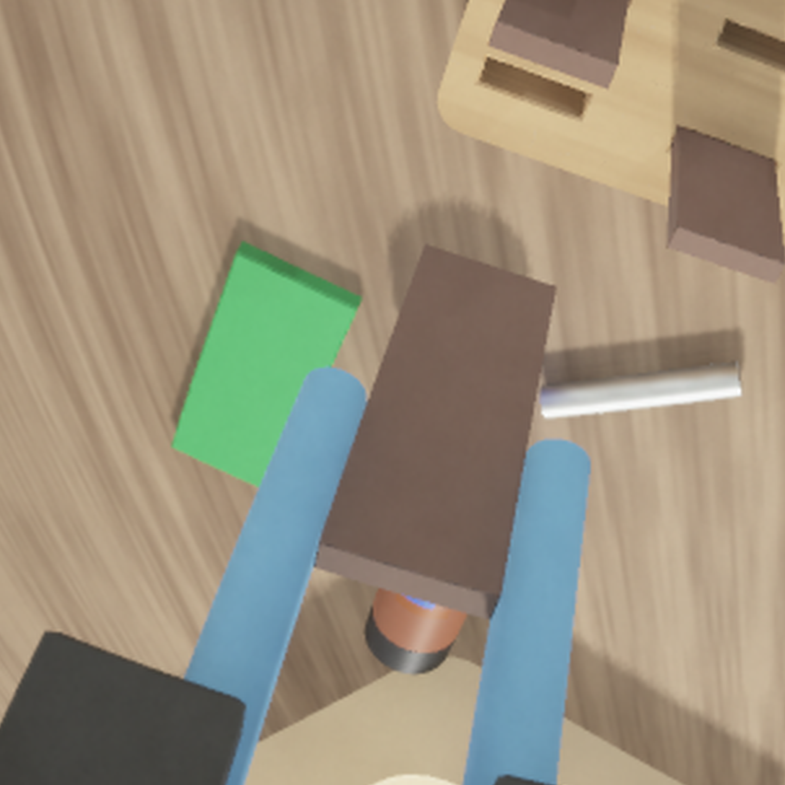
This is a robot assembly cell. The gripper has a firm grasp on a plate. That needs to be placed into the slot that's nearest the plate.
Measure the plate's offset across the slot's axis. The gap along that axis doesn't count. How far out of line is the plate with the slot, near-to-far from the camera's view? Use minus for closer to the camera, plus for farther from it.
+1.2 mm

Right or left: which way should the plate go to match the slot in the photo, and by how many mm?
Left, 1.3 mm

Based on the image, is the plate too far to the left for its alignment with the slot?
No
